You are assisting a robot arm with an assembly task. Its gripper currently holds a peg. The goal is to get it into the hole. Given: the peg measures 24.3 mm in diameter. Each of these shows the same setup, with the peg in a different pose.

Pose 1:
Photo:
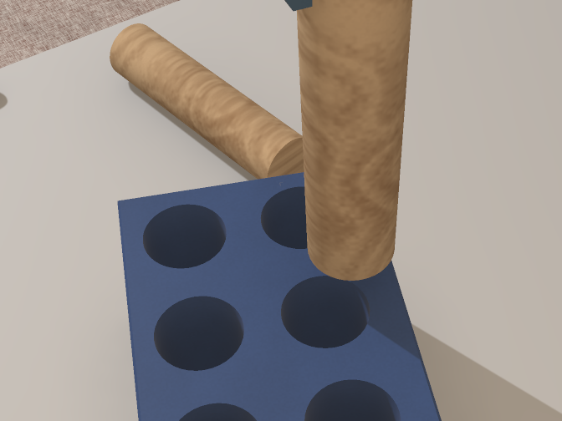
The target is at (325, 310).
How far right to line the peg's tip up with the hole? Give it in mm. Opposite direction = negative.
-7.1

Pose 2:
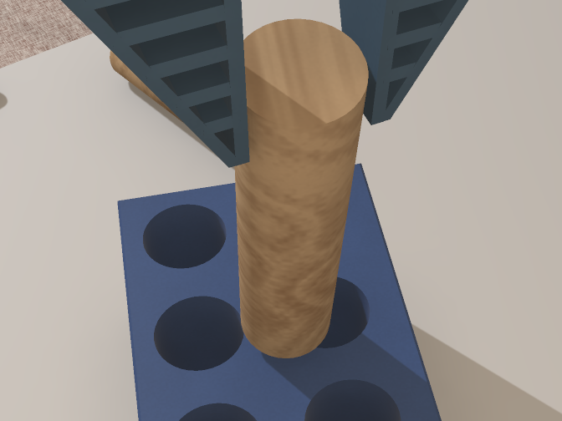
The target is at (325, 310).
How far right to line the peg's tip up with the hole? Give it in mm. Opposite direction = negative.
11.0

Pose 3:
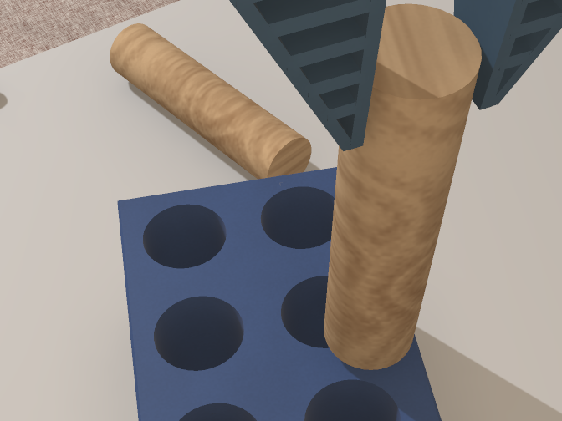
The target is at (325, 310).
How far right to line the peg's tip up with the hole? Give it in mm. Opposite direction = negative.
-12.0

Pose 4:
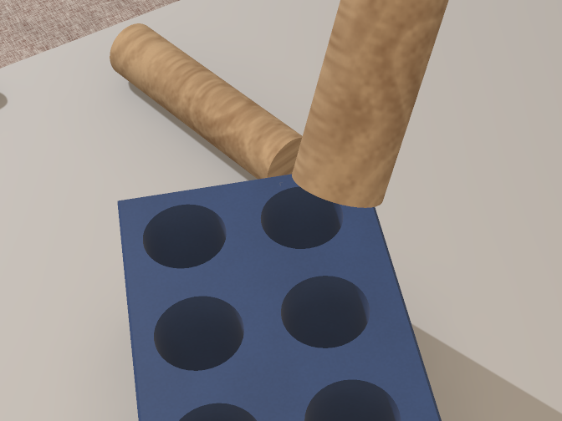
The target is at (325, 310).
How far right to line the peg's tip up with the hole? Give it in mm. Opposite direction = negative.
-3.5

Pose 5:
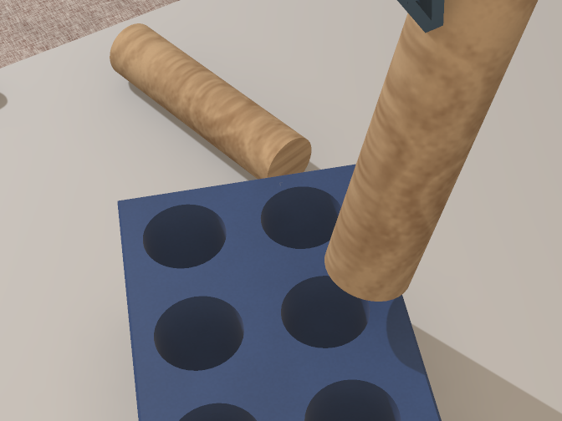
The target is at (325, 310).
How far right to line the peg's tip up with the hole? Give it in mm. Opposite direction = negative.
-11.5

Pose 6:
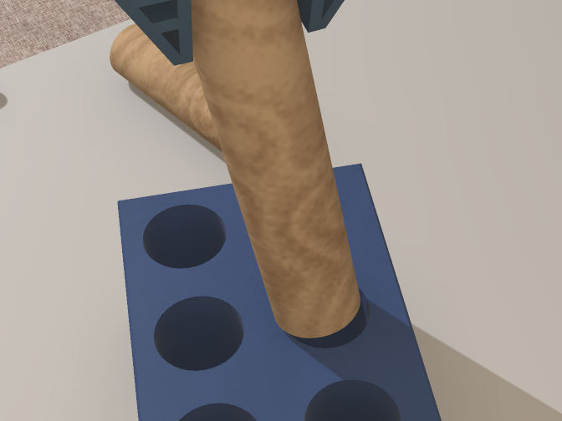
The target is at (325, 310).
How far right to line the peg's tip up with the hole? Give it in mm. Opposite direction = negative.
2.4

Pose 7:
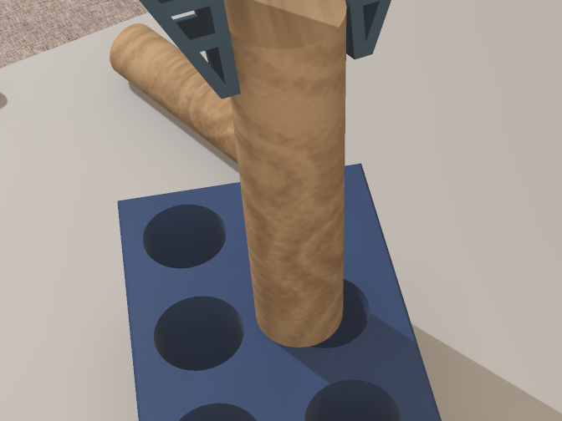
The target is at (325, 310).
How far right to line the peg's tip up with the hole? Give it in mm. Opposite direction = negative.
7.2

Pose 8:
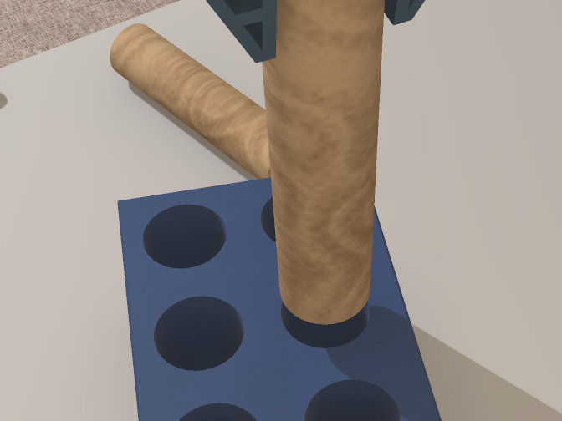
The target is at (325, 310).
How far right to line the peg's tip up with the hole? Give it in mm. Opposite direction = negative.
0.0
